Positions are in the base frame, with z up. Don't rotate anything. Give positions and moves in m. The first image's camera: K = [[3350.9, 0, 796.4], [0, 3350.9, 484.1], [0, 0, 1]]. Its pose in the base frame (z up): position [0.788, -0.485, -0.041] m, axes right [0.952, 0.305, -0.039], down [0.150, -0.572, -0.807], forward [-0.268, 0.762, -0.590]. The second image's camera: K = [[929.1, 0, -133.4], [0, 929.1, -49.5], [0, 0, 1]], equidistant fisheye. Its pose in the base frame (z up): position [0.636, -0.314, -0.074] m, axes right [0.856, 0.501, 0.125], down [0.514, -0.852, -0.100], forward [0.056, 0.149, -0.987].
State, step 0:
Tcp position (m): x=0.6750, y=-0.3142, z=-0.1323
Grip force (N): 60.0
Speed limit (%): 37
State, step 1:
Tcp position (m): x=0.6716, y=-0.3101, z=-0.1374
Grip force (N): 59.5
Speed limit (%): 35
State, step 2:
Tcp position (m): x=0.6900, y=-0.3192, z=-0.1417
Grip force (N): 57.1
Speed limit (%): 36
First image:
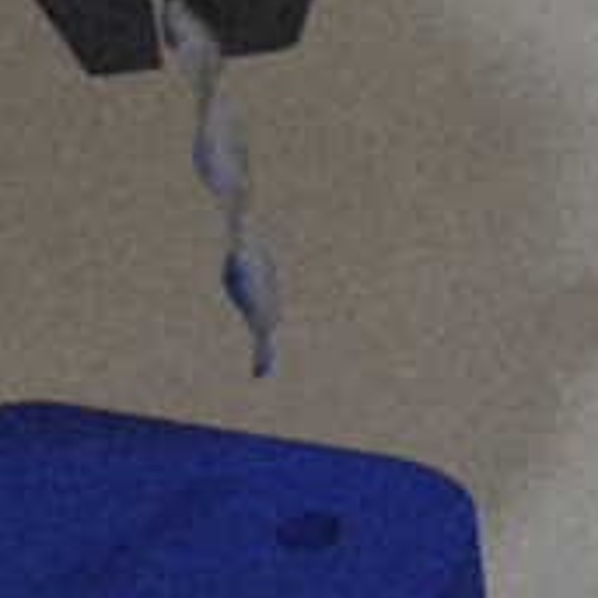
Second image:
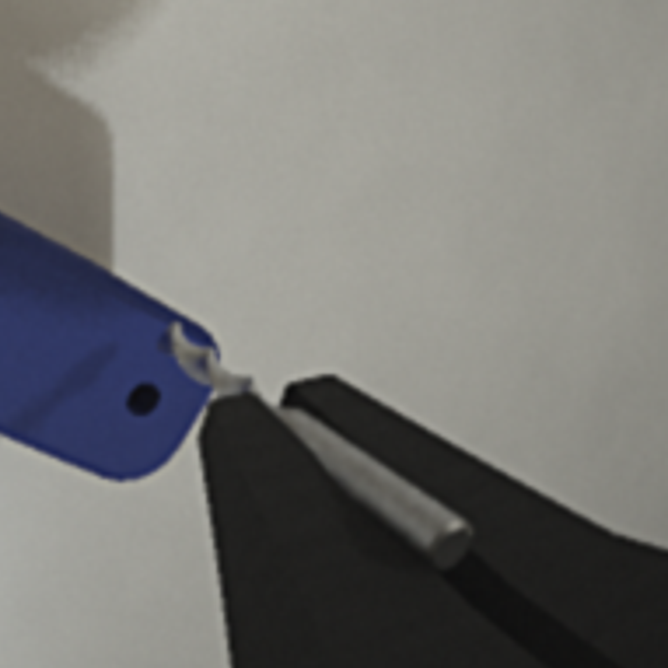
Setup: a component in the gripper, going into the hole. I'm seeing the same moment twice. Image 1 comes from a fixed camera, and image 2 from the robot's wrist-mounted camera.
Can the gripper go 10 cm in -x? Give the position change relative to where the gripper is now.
x=-0.1000, y=0.0000, z=0.0000
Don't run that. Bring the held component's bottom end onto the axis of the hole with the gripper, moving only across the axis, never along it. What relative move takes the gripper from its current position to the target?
x=0.0058, y=-0.0087, z=0.0000
